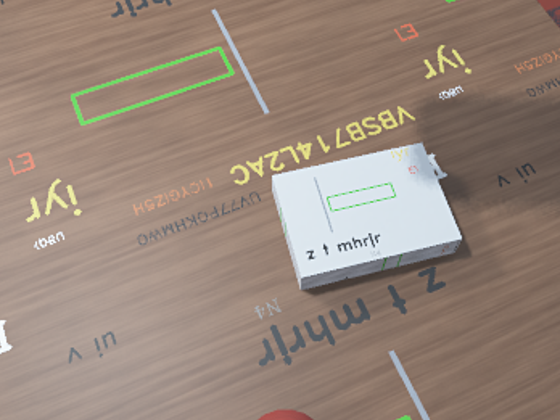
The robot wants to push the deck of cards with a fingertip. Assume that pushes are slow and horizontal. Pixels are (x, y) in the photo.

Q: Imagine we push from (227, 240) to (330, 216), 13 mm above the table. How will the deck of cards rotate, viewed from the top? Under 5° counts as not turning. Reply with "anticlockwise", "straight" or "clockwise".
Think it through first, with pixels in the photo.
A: In the photo, it goes mostly right.
The center of mass is at (363, 213).
The push's line passes through the center of mass.
Pushing right, through the center of mass, slides it with almost no turn.
Answer: straight
